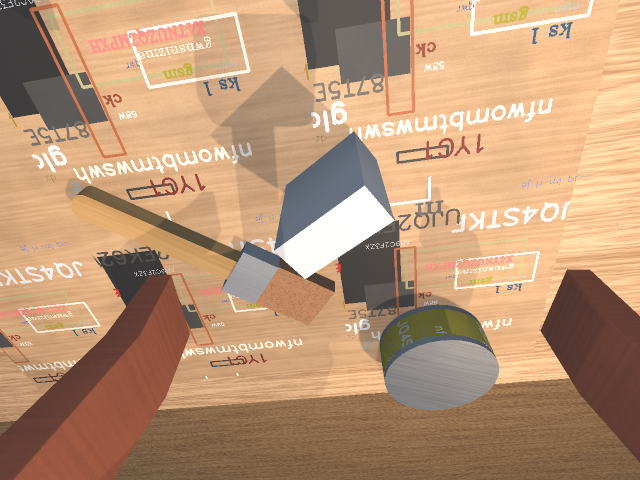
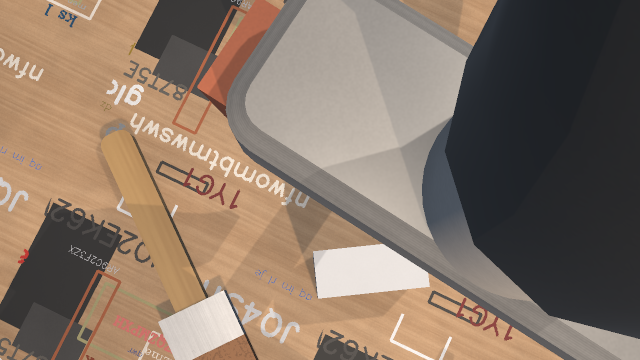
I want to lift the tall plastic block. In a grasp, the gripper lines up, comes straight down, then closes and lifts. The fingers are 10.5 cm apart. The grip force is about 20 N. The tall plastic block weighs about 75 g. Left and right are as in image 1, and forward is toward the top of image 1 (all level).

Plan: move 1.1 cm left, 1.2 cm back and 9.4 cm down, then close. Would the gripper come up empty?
No
